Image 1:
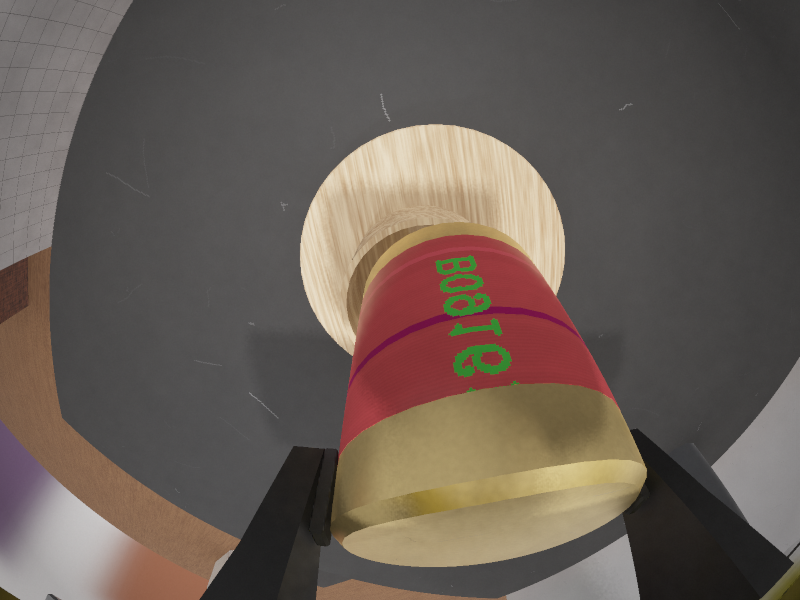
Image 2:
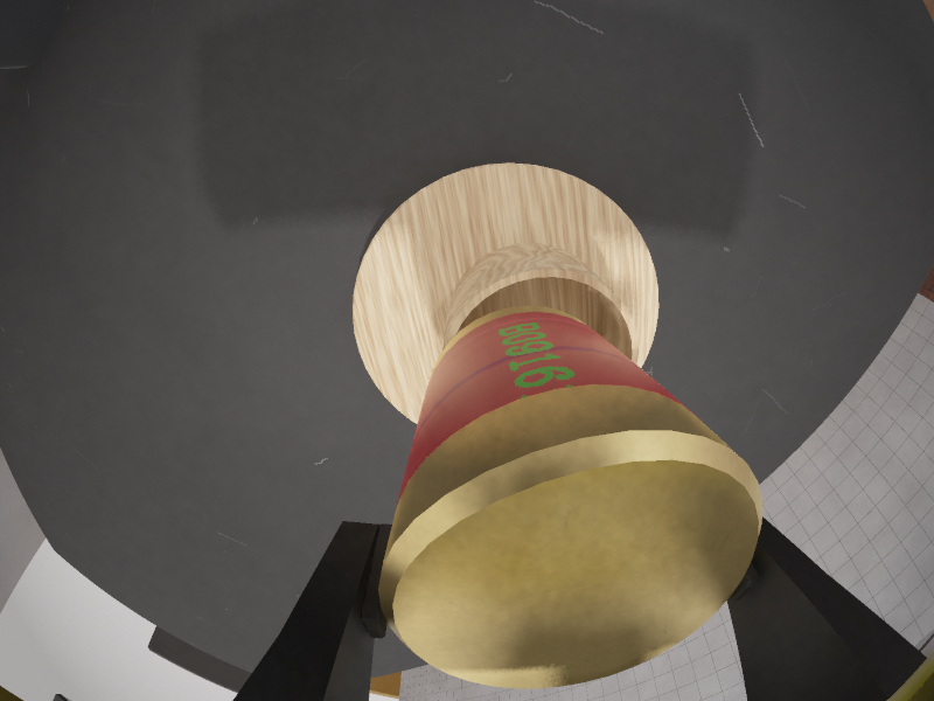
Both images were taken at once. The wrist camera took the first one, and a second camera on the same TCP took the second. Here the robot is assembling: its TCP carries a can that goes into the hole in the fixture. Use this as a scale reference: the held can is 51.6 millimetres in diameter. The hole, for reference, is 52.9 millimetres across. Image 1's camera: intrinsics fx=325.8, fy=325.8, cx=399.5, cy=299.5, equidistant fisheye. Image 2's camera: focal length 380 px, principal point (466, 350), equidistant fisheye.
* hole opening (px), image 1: (429, 307)
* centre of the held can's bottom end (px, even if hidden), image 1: (452, 302)
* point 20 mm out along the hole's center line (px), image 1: (435, 339)
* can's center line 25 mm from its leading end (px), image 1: (465, 365)
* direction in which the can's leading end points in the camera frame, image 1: [0.00, -0.57, 0.82]
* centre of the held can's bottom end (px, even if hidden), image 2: (524, 400)
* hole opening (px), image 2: (543, 368)
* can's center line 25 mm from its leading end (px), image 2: (540, 449)
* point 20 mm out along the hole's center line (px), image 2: (557, 411)
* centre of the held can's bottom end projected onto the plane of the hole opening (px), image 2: (521, 383)
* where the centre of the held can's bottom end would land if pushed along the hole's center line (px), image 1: (448, 292)
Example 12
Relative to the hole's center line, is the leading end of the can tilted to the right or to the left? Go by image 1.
right
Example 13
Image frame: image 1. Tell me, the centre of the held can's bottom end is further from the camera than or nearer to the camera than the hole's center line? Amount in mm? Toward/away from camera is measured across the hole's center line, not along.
nearer, 3.3 mm
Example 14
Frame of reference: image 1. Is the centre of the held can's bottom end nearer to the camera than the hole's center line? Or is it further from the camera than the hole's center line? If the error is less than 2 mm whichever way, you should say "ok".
nearer
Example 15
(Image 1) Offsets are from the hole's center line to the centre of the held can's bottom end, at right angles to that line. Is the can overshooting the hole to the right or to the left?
right
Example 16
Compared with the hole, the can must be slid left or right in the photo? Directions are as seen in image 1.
Left
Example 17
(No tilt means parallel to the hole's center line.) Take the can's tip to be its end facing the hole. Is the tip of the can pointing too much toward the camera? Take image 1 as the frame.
Yes
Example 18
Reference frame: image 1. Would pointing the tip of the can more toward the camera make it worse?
Yes
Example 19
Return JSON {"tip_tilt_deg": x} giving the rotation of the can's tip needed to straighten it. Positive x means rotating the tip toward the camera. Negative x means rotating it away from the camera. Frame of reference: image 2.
{"tip_tilt_deg": 11}
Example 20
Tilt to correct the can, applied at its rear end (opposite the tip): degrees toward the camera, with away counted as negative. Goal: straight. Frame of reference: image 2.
-11°
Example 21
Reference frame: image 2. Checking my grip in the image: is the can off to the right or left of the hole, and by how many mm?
Left, 7.2 mm
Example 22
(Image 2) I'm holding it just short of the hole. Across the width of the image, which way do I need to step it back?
To the right.
